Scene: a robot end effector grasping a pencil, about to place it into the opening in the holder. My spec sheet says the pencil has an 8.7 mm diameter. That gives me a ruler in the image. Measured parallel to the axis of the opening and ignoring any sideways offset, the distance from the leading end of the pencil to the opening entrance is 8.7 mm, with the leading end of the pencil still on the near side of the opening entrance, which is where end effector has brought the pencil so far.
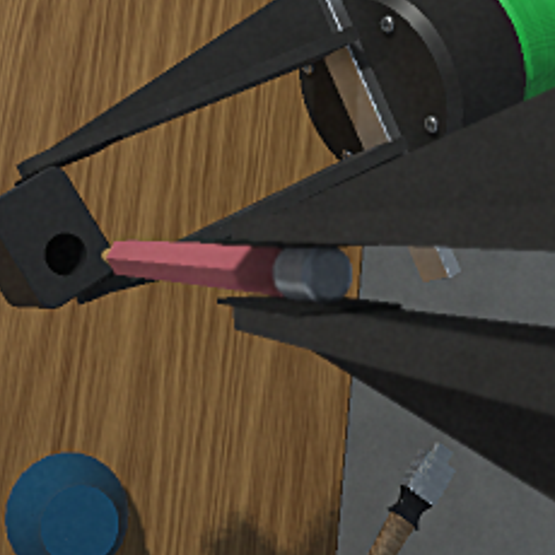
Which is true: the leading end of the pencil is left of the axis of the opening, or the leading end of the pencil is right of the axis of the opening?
right

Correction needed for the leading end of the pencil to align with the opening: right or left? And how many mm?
left, 7.0 mm

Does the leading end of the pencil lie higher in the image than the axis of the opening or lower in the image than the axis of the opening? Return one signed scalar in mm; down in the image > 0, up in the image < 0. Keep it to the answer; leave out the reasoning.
0.5

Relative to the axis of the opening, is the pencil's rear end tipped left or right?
right

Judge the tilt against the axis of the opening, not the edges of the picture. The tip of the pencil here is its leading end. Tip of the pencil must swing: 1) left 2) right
2

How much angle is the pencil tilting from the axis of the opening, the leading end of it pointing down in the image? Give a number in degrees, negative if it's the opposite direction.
-4
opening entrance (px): [65, 254]
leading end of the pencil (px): [101, 255]
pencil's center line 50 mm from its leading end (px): [180, 262]
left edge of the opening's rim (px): [44, 254]
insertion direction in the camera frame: [-0.33, 0.09, 0.94]
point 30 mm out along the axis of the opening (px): [93, 248]
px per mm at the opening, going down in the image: 4.0
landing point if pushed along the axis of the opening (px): [93, 256]
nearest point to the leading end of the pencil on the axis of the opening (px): [73, 252]
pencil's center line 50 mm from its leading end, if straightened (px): [162, 245]
